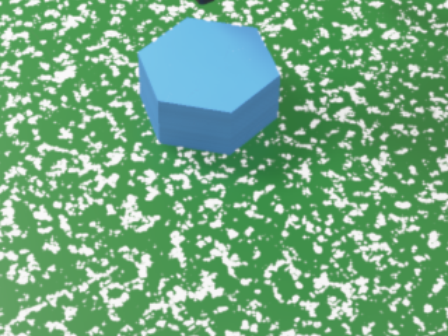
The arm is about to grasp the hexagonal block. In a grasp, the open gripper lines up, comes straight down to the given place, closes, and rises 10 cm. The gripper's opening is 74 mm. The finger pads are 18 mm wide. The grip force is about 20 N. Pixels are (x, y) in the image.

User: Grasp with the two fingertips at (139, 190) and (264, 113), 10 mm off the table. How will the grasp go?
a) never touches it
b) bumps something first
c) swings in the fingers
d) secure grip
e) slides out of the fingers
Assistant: b
